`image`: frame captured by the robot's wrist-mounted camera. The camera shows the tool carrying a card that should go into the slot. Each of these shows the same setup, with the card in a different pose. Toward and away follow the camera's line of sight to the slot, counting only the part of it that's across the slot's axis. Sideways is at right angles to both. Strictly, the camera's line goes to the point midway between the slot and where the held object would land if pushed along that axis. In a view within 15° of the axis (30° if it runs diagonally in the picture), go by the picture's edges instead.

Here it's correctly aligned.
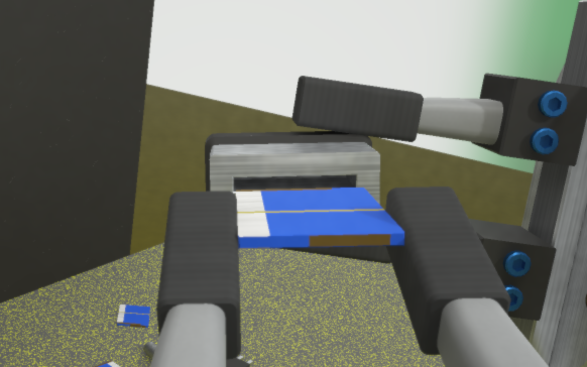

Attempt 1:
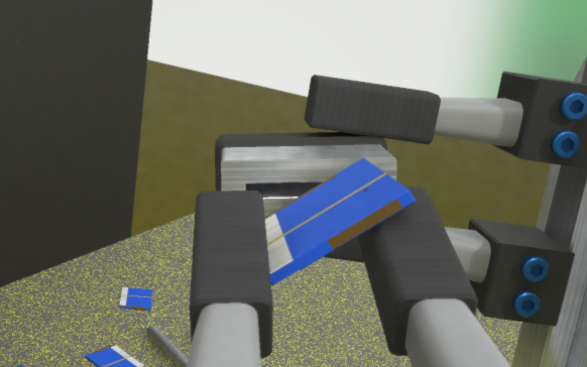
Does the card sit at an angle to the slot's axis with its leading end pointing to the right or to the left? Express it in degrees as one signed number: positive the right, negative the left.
-2
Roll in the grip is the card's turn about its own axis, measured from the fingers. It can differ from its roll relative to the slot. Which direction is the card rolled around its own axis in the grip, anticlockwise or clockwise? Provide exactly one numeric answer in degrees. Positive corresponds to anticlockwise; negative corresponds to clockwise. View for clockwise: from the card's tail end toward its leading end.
30
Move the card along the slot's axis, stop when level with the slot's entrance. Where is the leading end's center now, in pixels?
(307, 188)
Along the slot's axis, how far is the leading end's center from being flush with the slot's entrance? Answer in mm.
5.5 mm

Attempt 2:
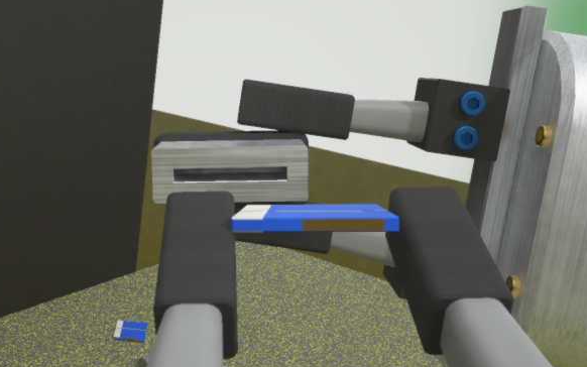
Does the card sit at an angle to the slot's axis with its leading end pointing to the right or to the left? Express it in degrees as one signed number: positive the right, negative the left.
4
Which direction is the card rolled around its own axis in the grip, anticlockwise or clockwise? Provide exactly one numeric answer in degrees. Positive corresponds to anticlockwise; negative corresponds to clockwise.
0
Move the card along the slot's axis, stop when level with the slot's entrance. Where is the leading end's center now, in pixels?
(302, 189)
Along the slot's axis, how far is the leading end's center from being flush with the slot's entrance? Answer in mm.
Can't tell exactly from nearly end-on: about 9 to 26 mm. A look from the side would help.

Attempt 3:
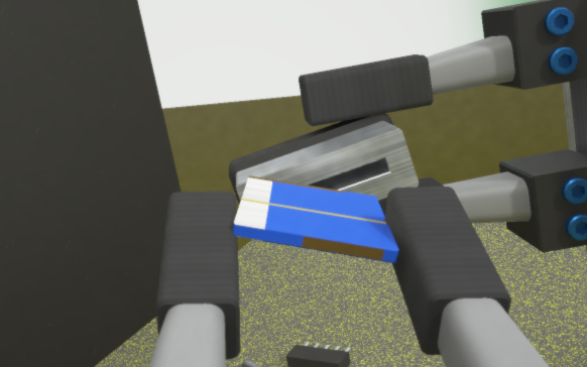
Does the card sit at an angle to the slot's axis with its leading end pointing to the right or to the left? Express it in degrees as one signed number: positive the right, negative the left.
6
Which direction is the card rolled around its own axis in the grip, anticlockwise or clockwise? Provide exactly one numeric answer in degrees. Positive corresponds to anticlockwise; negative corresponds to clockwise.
-9
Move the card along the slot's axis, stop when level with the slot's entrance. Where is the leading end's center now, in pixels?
(307, 184)
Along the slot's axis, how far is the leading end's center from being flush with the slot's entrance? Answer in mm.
Can't tell exactly from nearly end-on: about 0 to 9 mm. A look from the side would help.

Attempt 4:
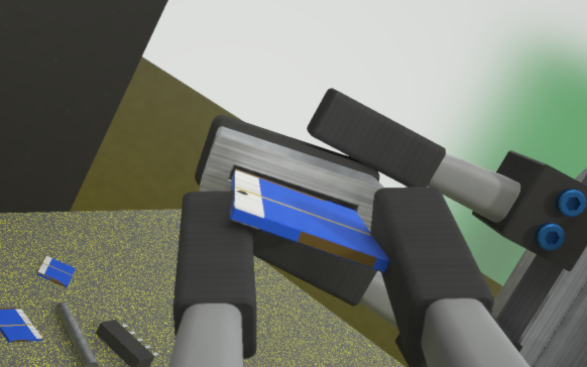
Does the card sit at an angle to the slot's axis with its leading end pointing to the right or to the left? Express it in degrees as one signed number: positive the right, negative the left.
1
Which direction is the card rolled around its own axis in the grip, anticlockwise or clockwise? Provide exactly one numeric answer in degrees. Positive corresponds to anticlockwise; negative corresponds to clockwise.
-21
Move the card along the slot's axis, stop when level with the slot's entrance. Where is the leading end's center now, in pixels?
(293, 194)
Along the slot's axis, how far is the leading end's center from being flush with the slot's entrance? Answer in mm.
Can't tell exactly from nearly end-on: about 0 to 3 mm. A look from the side would help.

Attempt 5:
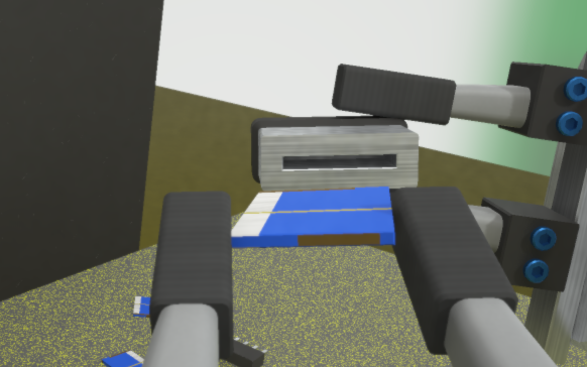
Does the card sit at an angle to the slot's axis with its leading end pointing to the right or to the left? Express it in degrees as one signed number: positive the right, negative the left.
11
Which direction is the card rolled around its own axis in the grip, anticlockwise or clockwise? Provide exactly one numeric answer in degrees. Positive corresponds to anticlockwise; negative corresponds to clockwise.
3
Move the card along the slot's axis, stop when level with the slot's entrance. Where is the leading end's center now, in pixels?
(310, 172)
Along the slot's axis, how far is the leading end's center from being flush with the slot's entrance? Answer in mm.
Can't tell exactly from nearly end-on: about 9 to 26 mm. A look from the side would help.

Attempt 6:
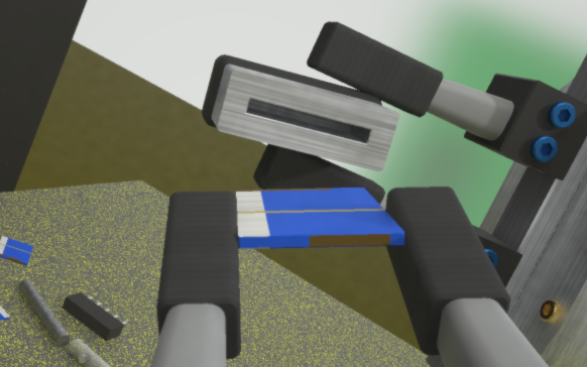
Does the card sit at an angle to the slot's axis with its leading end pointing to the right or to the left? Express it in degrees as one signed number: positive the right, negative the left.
6
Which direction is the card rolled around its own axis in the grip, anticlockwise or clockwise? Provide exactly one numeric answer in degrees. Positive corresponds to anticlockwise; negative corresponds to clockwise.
0
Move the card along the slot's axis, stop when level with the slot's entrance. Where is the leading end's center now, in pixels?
(293, 186)
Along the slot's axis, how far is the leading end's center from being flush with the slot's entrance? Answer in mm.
Can't tell exactly from nearly end-on: about 0 to 9 mm. A look from the side would help.

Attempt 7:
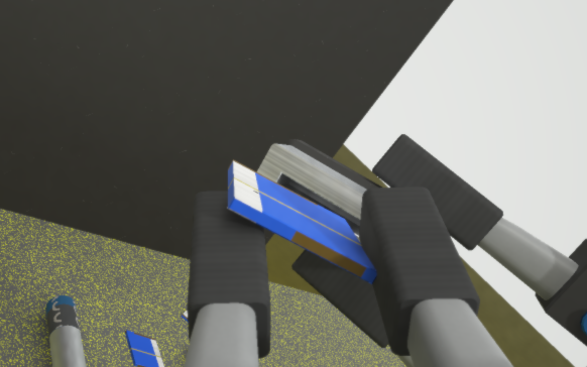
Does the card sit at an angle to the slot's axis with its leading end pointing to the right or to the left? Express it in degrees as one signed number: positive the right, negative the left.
-17
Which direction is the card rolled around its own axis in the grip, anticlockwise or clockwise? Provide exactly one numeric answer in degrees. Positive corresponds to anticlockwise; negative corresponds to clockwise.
-30
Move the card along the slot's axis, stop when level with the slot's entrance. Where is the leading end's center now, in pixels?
(299, 191)
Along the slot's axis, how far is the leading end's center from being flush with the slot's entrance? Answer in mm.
Can't tell exactly from nearly end-on: about 0 to 15 mm. A look from the side would help.
